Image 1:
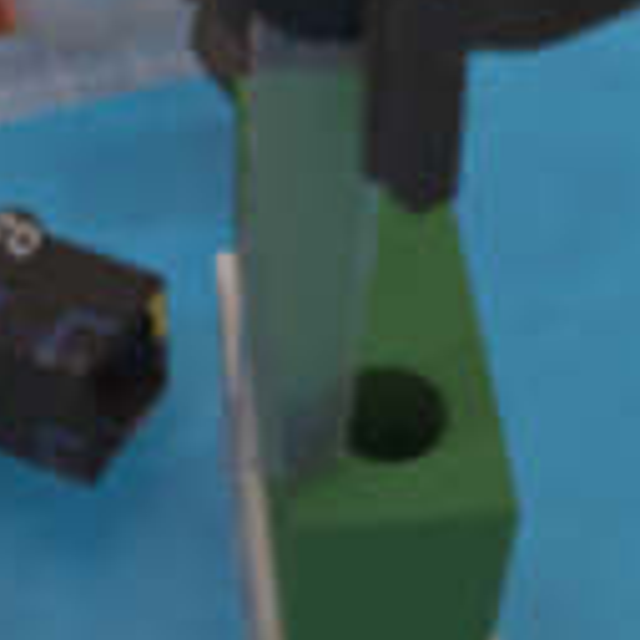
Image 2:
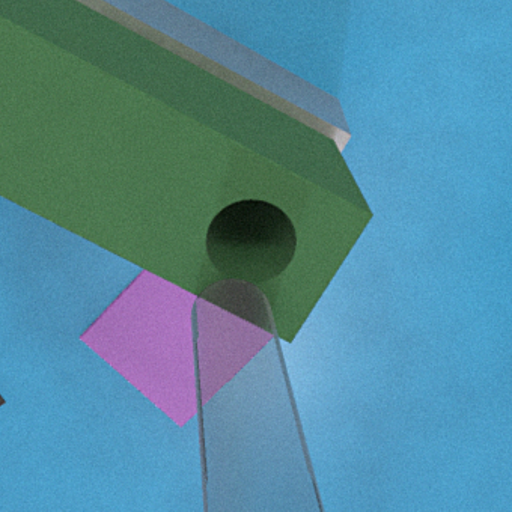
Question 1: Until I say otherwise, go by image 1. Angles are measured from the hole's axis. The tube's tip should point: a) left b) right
b

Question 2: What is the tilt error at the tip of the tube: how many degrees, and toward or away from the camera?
3° away from the camera

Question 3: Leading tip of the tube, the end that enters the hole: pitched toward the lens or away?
Away

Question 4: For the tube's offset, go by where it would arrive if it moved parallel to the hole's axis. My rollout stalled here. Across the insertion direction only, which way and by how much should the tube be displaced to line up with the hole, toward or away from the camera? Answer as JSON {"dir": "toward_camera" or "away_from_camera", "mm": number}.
{"dir": "away_from_camera", "mm": 5.4}

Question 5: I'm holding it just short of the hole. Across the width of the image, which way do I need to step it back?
To the right.
